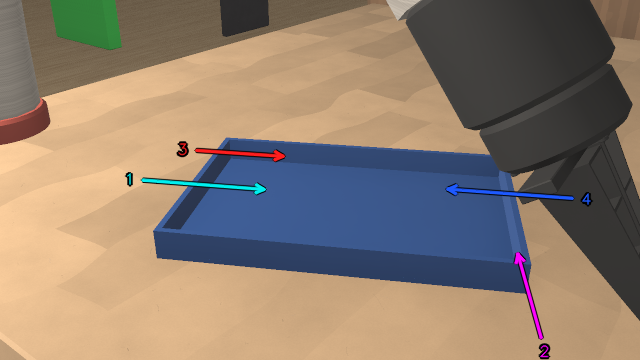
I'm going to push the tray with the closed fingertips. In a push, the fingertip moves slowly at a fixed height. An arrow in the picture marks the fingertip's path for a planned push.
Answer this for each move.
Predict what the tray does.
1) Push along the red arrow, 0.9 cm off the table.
It slides, and turns clockwise by about 15° (seen from above).
